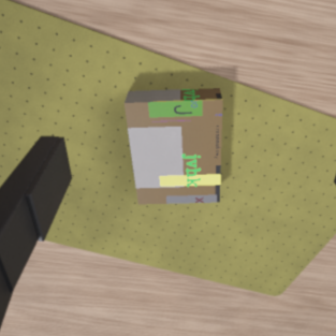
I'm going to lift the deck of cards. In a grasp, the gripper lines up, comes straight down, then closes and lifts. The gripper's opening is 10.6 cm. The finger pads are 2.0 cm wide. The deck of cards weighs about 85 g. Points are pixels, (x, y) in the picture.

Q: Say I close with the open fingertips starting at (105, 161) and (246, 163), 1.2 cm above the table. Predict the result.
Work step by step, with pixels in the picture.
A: Way in: clear.
The fingers overlap it by 0.6 cm from their tips.
Width at the pads: 6.4 cm
Once gripped, the pads press on it head-on.
Weight: about 85 g
Center of mass: (176, 149), 1.0 cm horizontally from the middle of where it's gripped
The pads can hold that.
Answer: It's held firmly, and lifts cleanly.
